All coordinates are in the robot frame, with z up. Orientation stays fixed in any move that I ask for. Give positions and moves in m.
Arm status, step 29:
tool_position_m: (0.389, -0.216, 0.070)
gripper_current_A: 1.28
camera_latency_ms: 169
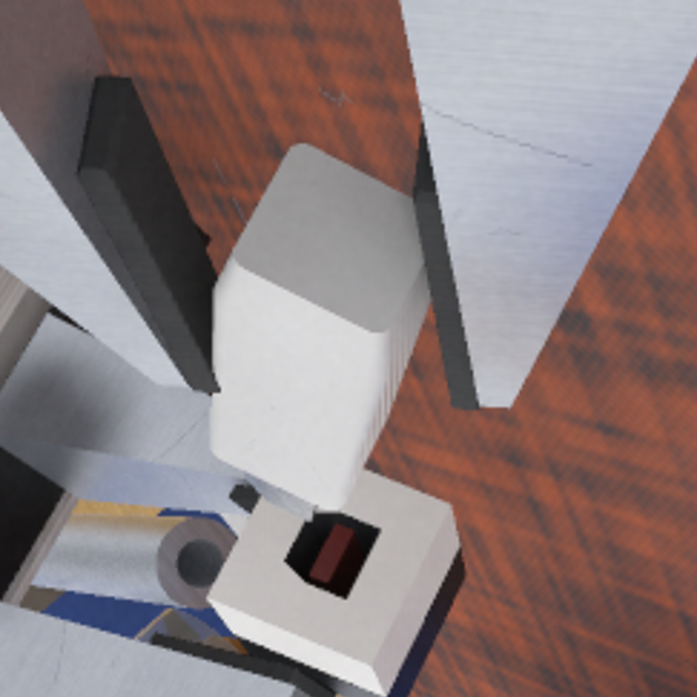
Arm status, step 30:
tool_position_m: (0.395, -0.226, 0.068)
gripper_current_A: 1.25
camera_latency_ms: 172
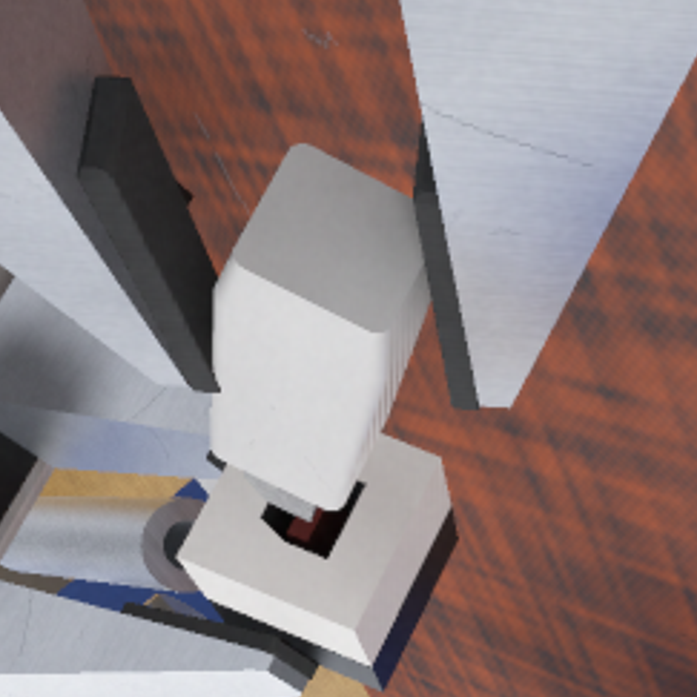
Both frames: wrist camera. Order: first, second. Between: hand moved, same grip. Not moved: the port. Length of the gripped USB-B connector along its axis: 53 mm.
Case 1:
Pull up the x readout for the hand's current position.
0.395 m
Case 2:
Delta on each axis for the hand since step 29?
(0.006, -0.010, -0.002)
